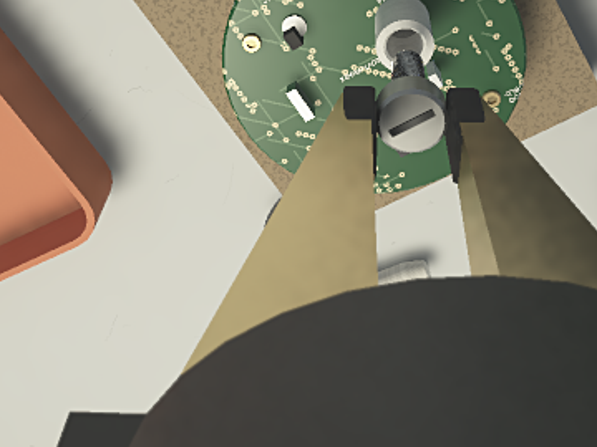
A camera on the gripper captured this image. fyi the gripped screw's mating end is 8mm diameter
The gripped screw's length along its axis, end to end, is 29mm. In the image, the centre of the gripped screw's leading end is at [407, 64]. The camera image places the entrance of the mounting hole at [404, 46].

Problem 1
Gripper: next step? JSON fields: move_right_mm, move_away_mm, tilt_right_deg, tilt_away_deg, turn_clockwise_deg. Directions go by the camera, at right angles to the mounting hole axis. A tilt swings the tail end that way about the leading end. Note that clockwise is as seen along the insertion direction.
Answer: {"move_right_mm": -0.1, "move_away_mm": 0.0, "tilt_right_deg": 1, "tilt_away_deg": 1, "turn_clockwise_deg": 0}
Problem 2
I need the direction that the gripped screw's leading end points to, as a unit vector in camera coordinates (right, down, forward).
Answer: [0.05, -0.49, 0.87]
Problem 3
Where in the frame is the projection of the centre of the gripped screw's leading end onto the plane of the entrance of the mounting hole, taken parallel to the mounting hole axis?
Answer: [405, 47]
